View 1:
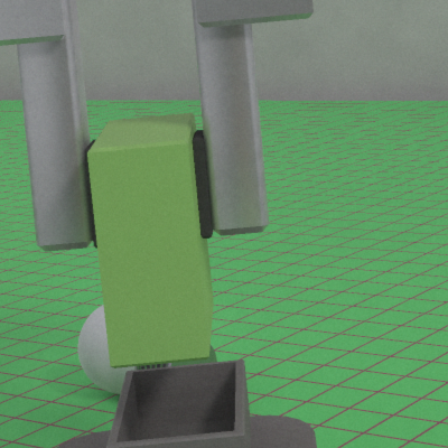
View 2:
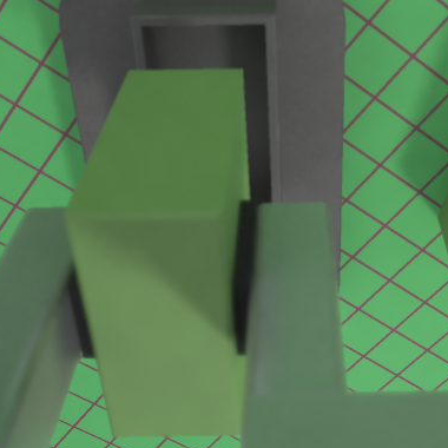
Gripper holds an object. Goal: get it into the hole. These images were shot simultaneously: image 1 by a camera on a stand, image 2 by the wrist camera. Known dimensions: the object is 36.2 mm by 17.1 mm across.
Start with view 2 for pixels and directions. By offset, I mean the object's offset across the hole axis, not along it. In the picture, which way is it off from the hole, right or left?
left
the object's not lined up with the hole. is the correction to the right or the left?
to the right
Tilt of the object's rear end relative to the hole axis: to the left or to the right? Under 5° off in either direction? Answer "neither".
neither
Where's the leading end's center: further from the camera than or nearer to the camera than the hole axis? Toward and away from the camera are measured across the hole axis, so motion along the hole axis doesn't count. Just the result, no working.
Further
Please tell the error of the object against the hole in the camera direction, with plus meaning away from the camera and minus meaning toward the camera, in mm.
+1 mm
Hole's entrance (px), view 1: [180, 399]
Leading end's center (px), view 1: [165, 335]
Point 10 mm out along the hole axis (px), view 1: [174, 346]
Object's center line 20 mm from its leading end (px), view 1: [154, 228]
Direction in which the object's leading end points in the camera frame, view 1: [0.09, 0.99, 0.10]
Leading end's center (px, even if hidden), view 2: [196, 169]
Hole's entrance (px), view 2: [211, 131]
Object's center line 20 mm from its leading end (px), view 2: [180, 244]
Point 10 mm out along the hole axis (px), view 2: [206, 159]
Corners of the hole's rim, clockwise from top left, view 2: [140, 26], [265, 24], [272, 220], [166, 222]
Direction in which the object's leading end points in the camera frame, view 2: [-0.01, -0.52, 0.85]
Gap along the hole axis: 1.2 cm
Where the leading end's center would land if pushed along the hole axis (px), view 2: [203, 133]
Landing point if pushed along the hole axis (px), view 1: [172, 400]
